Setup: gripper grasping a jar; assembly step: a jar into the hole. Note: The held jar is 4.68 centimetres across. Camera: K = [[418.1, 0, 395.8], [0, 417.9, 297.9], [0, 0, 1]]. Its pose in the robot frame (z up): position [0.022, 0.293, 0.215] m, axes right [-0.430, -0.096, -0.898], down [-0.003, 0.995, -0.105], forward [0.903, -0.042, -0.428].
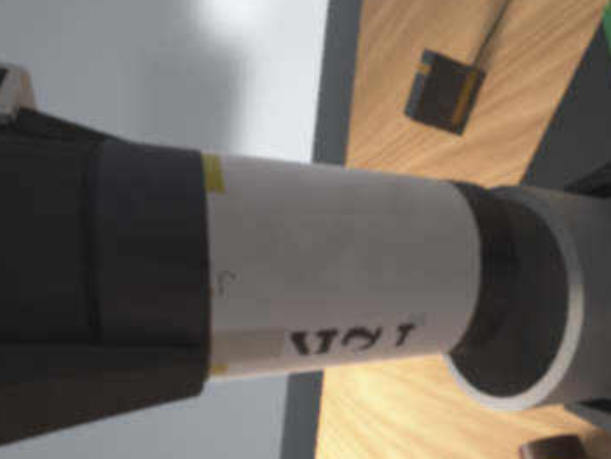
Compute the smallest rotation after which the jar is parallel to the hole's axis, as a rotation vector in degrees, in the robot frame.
[2, 1, 0]
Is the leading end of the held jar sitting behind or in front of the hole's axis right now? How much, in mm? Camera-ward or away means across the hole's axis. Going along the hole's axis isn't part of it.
Behind, 7.7 mm
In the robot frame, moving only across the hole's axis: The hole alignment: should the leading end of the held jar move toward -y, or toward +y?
+y
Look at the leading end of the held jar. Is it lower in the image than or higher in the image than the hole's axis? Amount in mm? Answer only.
Higher, 8.1 mm
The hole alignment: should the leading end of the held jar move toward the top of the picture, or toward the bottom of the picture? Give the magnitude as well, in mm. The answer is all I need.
Down, 8.1 mm
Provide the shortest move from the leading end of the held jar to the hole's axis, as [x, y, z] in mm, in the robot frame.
[-7.4, 8.4, -1.1]
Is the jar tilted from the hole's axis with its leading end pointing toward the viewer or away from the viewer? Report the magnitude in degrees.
Away, 1°
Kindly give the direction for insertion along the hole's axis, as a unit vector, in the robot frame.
[0.02, -0.10, -0.99]
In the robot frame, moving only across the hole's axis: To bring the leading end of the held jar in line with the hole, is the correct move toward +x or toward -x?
-x
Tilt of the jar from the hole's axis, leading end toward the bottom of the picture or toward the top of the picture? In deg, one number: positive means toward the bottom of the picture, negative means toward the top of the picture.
-2
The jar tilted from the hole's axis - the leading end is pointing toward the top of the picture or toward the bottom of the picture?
Up
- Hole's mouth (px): [489, 298]
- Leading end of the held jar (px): [463, 268]
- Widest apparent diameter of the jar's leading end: 153 px
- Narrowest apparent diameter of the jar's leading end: 94 px
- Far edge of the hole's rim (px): [436, 294]
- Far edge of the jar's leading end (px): [423, 269]
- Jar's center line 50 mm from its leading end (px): [283, 268]
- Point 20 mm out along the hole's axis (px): [425, 298]
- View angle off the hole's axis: 51°
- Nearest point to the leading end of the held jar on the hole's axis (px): [479, 298]
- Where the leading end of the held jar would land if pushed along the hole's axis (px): [472, 268]
